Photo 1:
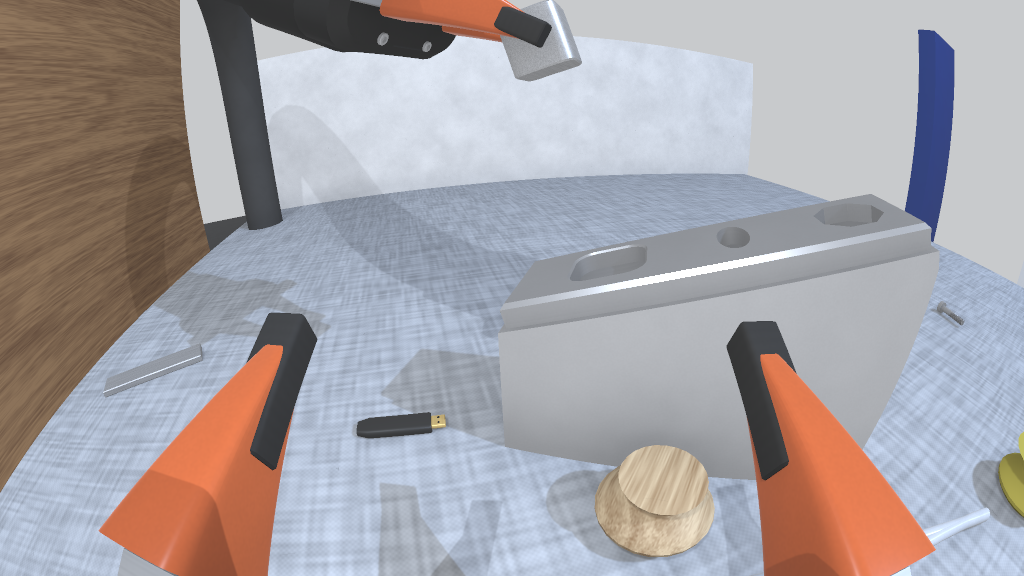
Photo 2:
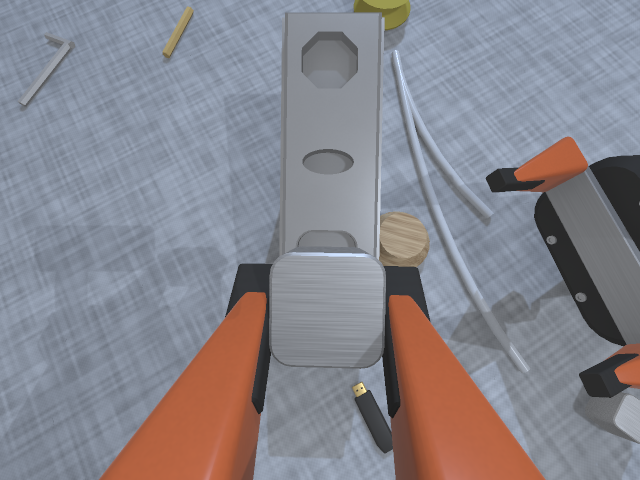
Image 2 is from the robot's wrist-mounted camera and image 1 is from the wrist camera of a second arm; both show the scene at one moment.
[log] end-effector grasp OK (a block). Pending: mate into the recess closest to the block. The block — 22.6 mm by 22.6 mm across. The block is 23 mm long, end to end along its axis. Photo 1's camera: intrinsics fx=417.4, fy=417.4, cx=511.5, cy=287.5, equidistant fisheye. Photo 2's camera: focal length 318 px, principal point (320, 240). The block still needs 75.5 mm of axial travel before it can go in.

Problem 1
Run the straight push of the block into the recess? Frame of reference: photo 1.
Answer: Yes. It's lined up and straight, so slide it straight in.

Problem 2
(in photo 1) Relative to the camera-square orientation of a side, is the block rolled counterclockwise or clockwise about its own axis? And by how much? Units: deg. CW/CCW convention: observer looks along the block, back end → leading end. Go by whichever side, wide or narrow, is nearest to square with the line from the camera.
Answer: 11 deg clockwise
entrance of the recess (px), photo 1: (608, 261)
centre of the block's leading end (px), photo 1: (550, 71)
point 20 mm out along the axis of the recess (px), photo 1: (595, 212)
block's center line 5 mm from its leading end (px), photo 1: (545, 58)
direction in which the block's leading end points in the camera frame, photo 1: [0.31, 0.90, 0.31]
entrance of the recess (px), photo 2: (326, 261)
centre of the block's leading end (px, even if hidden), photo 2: (327, 289)
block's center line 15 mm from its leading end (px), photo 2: (327, 301)
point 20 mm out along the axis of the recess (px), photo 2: (326, 265)
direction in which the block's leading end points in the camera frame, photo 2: [0.03, -0.03, 1.00]
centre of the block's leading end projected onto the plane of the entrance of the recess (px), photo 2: (327, 260)
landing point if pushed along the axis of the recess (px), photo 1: (608, 262)

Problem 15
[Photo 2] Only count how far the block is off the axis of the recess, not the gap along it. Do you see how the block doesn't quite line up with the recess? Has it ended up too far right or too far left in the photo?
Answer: It's ended up too far right.
